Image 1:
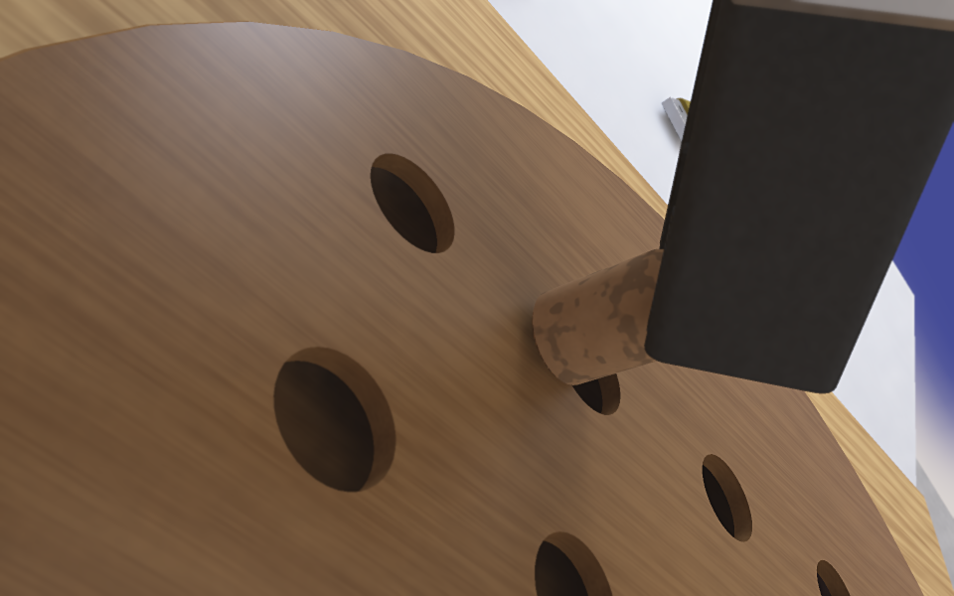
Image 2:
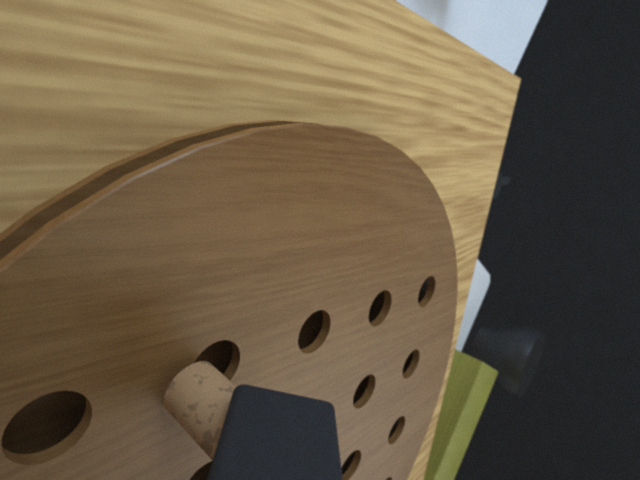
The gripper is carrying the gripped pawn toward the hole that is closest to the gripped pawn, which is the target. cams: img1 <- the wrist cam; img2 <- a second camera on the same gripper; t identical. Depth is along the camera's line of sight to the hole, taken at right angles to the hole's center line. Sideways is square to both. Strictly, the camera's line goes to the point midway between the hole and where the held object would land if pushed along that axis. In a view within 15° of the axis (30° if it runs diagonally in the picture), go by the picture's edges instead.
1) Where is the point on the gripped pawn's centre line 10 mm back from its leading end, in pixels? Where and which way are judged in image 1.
[623, 316]
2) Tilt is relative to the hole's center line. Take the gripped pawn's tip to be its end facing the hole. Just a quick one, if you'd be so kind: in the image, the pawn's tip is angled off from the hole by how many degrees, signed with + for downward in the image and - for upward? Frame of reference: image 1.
-8.2°
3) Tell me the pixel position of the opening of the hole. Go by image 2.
[216, 367]
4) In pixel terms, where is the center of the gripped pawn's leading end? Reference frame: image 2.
[188, 385]
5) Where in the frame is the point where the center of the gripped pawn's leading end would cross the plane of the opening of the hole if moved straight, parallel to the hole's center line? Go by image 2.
[186, 383]
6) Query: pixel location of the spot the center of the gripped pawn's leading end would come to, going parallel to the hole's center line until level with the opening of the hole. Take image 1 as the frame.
[553, 341]
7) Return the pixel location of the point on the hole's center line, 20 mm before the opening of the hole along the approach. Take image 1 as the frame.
[715, 304]
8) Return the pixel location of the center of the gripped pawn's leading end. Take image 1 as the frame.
[559, 338]
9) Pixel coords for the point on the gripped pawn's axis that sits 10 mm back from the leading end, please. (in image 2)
[215, 412]
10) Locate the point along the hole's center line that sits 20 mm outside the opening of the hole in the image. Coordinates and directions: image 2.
[269, 411]
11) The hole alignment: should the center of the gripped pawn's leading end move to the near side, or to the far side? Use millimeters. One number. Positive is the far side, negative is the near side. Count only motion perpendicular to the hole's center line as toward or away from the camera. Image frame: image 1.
5.7
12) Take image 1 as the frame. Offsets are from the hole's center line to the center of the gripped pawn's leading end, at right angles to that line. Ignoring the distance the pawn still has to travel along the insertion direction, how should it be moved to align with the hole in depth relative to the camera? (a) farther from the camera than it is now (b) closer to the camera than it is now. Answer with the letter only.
a
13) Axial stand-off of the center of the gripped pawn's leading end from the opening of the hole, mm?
1.0 mm
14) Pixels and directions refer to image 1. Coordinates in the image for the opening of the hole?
[590, 367]
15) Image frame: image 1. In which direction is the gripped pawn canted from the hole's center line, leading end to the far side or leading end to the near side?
Far side
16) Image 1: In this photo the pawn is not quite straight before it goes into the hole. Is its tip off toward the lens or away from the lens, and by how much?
Away from the lens, 3.5°
